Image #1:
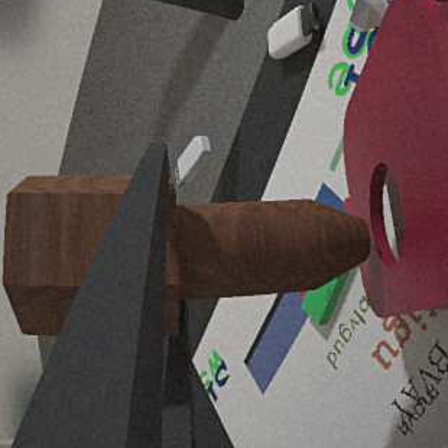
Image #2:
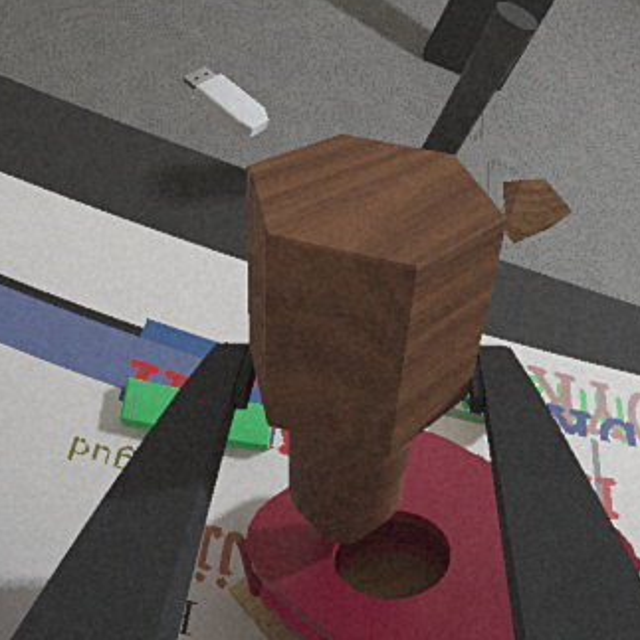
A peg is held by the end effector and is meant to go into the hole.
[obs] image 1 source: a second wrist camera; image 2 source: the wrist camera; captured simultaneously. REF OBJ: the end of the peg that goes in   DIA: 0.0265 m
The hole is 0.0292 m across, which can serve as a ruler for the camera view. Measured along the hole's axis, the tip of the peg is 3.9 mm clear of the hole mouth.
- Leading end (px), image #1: [361, 239]
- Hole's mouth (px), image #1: [384, 215]
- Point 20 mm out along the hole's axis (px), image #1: [313, 224]
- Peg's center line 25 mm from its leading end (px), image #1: [279, 246]
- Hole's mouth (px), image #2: [391, 552]
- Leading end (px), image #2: [342, 523]
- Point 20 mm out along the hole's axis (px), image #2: [390, 501]
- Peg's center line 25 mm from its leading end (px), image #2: [347, 463]
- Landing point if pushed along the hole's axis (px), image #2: [343, 532]
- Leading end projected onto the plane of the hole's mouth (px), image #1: [374, 238]

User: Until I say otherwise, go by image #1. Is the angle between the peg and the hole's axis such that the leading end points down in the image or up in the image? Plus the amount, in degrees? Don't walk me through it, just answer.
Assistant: 1 degree down

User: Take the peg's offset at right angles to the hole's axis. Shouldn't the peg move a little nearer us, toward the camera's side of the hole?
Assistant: Yes

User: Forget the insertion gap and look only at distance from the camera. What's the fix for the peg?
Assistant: Move it toward the camera.

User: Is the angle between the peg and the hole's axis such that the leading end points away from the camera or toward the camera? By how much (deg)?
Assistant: 8 degrees away
